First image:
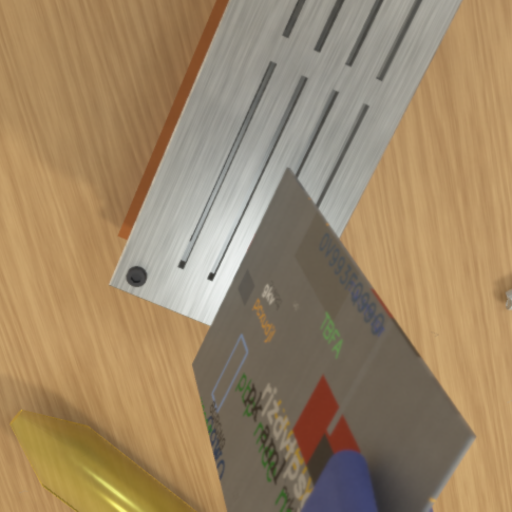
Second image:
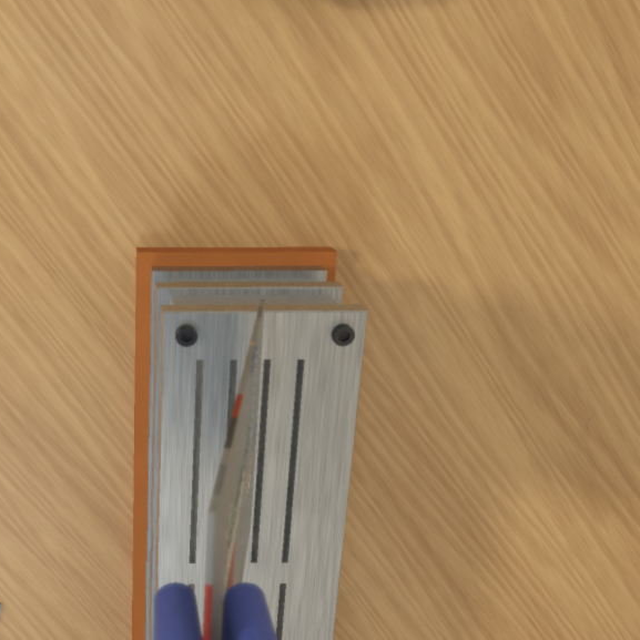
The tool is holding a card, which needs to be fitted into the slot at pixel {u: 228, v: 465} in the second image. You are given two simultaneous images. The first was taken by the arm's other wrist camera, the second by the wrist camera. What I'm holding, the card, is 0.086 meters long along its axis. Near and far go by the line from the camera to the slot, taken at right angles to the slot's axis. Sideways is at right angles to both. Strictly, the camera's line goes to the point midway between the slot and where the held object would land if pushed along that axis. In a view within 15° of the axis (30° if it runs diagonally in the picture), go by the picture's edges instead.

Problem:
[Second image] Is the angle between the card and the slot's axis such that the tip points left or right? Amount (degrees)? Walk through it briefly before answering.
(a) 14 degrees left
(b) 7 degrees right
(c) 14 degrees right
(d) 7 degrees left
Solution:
Tip at (255, 416)
50 mm back along its center line: (232, 542)
If it were straight, that would be at (313, 551)
The difference has a component of 73.0 px left
At about 6.19 px/mm, that's 73.0 / 6.19 = 11.8 mm
Its back end leans asin(11.8 / 50) = 14° that way, so its tip points right
Answer: c
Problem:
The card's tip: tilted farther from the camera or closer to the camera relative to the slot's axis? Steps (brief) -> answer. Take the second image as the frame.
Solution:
Tip at (255, 416)
50 mm back along its center line: (232, 542)
If it were straight, that would be at (313, 551)
The difference has a component of 26.9 px closer to the camera
At about 5.25 px/mm, that's 26.9 / 5.25 = 5.1 mm
Its back end leans asin(5.1 / 50) = 6° that way, so its tip points farther from the camera
Answer: Farther
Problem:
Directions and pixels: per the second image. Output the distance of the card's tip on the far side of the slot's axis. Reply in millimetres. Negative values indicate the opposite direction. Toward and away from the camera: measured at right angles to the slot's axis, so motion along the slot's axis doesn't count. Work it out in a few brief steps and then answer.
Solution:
The second image: tip at (255, 416), slot at (228, 465)
The first image: tip at (238, 270), slot at (285, 195)
Let g be the gap along the axis, d the offset away from the second image's camera, and s the offset to the right in the second image
s ≈ 9.8 mm
In the second image it looks -8.7 mm out along the axis: 0.51 g + 0.86 d - 0.04 s = -8.7
In the first image it looks 16.2 mm out along the axis: 0.31 g - 0.94 d - 0.14 s = 16.2
Solving: g = 9.8 mm, d = -15.5 mm
Answer: -15.5
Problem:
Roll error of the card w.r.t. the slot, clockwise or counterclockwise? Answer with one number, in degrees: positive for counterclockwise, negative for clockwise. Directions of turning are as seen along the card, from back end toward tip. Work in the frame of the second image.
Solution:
0
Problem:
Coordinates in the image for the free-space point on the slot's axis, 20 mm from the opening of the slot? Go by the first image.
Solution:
(287, 224)
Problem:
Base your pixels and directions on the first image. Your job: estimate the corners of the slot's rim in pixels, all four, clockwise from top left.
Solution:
(331, 92), (337, 95), (242, 291), (236, 288)
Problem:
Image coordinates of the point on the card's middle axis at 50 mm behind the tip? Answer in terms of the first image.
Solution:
(296, 414)
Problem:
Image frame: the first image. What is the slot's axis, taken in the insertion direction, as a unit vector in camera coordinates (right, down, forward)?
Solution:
[0.01, -0.30, 0.95]
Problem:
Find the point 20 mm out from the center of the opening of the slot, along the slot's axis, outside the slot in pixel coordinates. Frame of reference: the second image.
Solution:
(242, 511)
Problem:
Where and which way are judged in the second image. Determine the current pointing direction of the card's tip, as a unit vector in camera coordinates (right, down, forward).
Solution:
[0.25, -0.29, 0.93]
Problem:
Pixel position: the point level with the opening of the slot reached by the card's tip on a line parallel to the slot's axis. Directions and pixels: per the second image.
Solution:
(247, 397)
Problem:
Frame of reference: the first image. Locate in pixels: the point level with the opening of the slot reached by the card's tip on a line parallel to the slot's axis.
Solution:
(240, 254)
